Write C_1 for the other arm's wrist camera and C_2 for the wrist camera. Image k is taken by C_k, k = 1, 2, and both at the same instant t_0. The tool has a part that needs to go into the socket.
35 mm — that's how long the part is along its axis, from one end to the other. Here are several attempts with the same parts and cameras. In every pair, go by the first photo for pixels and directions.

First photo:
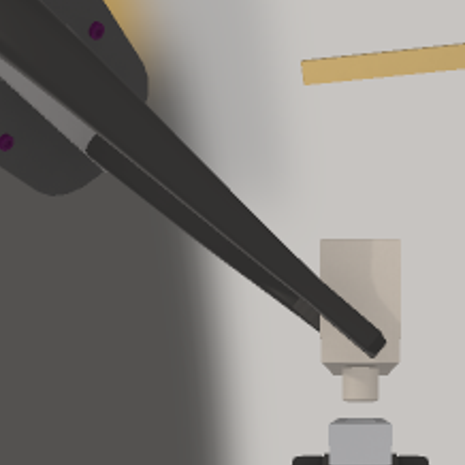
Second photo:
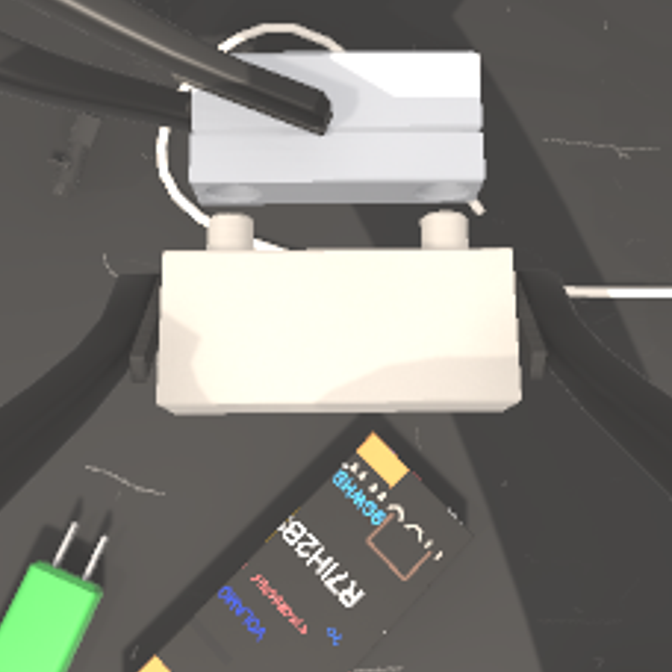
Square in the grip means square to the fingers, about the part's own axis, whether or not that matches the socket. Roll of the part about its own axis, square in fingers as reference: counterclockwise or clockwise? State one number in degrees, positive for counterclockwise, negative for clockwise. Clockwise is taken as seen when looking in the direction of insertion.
0.0
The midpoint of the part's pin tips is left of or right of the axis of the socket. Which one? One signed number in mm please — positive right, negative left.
0
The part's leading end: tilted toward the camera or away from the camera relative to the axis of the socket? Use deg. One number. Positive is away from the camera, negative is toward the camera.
0.0
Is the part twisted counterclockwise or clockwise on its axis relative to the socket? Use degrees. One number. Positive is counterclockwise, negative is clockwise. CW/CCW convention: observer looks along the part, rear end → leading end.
0.0

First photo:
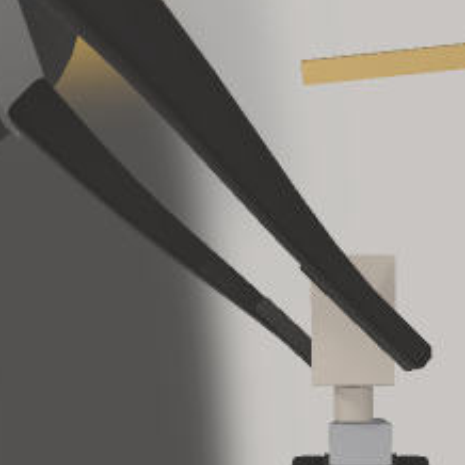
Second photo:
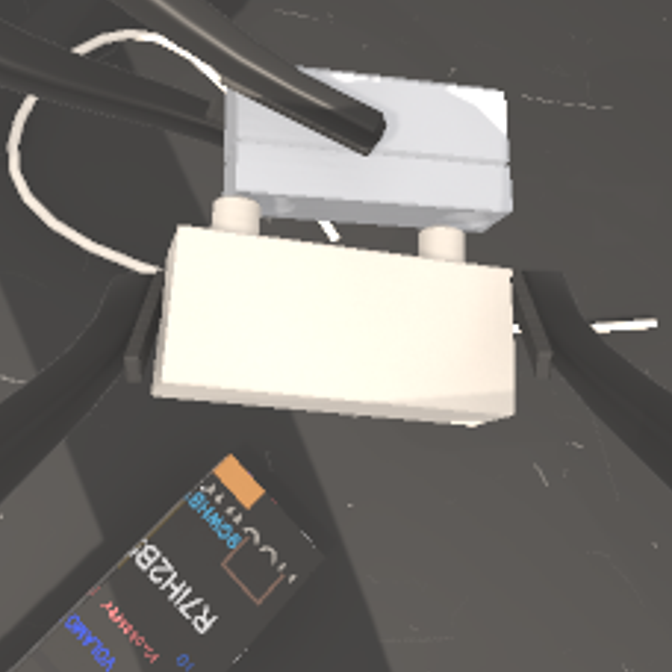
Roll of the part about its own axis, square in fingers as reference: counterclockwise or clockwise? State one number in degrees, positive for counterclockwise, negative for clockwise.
-15.6
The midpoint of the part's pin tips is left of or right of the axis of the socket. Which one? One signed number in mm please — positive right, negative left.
-2
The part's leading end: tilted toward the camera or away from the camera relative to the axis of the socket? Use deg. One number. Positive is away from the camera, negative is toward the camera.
4.1
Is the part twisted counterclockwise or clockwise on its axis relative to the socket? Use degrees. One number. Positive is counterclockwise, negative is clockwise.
0.5

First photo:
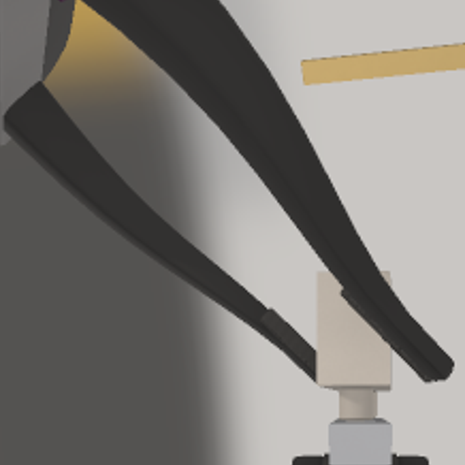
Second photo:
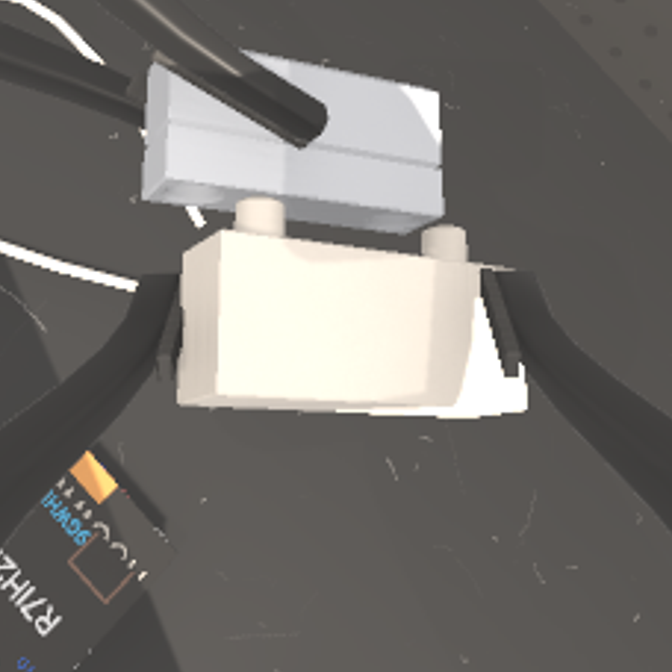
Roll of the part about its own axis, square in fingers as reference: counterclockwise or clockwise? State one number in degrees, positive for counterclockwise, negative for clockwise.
-29.6
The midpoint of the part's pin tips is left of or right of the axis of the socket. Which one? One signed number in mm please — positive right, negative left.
0
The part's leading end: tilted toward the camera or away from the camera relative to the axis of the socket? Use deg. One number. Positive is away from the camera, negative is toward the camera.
0.0
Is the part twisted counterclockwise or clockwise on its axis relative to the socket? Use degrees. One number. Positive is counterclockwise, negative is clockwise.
-2.7

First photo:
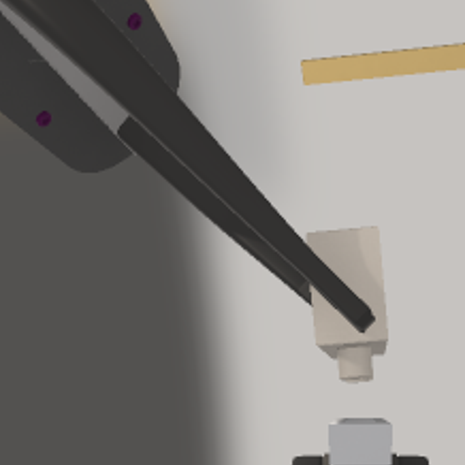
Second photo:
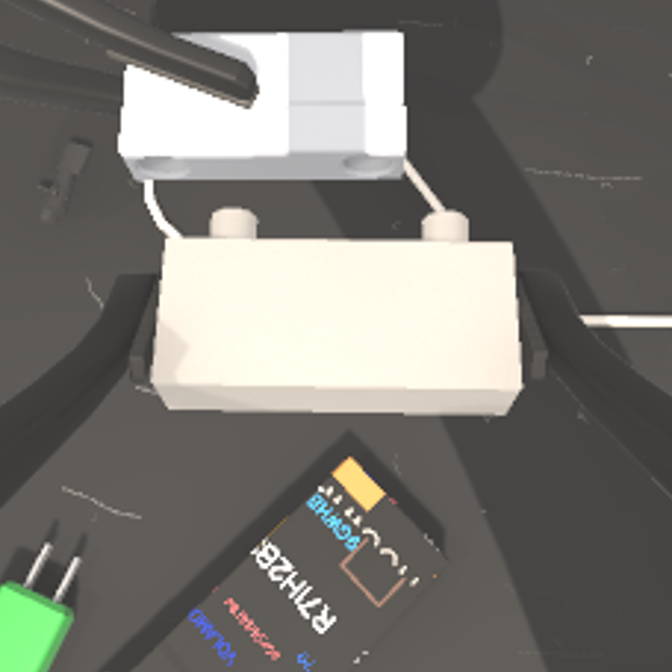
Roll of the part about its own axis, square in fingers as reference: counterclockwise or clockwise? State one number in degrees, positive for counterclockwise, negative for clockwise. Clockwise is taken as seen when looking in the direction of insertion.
-0.1
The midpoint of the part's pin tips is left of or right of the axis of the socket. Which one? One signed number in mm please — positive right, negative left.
-1
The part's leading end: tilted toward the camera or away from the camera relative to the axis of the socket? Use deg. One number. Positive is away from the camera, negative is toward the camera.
0.7
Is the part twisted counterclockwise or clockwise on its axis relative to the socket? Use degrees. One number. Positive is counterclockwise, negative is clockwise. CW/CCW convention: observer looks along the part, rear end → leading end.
-1.2
